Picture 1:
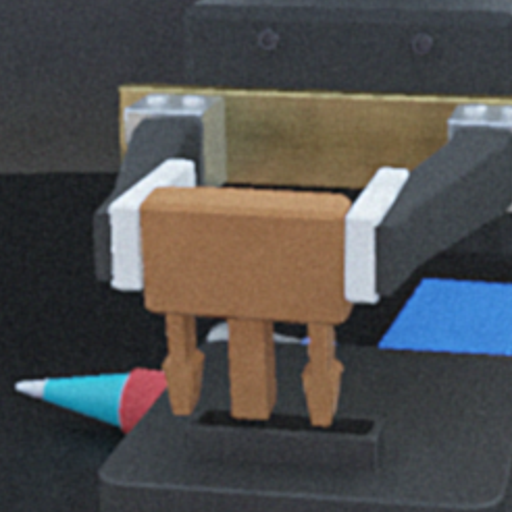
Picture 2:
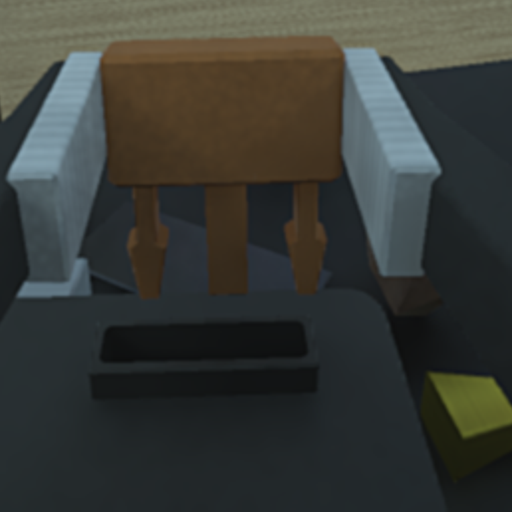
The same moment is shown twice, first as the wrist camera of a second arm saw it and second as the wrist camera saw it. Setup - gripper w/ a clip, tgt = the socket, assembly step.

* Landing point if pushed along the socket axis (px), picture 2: [228, 306]
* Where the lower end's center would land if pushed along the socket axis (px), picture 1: [255, 436]
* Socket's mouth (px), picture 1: [286, 422]
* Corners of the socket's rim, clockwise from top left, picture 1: [205, 409], [376, 419], [369, 435], [194, 424]
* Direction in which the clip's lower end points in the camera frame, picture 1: [0.01, 0.94, 0.34]
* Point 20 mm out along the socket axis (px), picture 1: [284, 317]
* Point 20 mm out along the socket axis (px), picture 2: [200, 238]
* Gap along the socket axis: 4.8 mm

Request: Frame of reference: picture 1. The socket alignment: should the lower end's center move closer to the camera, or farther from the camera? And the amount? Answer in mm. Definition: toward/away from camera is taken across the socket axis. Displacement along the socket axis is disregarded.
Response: Farther, 5.7 mm

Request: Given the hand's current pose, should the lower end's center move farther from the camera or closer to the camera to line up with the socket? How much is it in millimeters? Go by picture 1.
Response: Farther, 5.7 mm
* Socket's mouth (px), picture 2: [204, 341]

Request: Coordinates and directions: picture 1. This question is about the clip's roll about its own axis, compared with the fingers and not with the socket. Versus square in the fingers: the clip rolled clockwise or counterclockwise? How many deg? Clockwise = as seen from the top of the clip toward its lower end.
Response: 0 degrees
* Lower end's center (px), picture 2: [228, 284]
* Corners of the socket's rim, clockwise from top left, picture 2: [104, 325], [303, 320], [309, 357], [97, 363]
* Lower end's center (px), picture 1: [254, 410]

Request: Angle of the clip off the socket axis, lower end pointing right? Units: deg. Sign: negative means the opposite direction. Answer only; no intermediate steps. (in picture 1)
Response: +1

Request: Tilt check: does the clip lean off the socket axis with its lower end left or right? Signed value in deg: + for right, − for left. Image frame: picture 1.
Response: +1

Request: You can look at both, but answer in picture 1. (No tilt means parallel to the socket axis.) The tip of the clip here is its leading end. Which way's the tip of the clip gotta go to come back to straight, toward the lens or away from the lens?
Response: Toward

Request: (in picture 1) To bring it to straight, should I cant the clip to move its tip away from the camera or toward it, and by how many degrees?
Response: Tip toward the camera, 7°

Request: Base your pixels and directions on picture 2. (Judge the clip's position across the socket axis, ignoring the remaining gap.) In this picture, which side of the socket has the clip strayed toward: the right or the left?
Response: It has strayed toward the right.

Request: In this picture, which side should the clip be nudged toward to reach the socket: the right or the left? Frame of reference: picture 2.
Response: It should be nudged toward the left.
